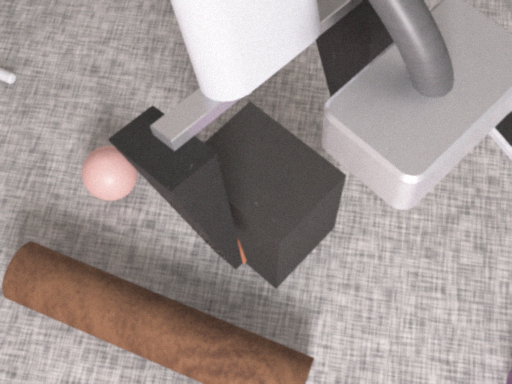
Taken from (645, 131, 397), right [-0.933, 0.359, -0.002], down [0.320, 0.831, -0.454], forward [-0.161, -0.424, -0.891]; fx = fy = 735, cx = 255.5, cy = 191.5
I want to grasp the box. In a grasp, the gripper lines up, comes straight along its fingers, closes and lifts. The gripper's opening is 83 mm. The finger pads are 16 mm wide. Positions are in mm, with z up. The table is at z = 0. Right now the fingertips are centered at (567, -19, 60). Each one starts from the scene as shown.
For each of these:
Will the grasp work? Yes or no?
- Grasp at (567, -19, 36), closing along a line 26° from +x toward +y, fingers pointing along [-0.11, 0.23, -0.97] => Yes
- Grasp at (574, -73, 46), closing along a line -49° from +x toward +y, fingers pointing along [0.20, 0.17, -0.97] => No
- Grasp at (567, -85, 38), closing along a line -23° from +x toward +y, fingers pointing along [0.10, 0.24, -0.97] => No
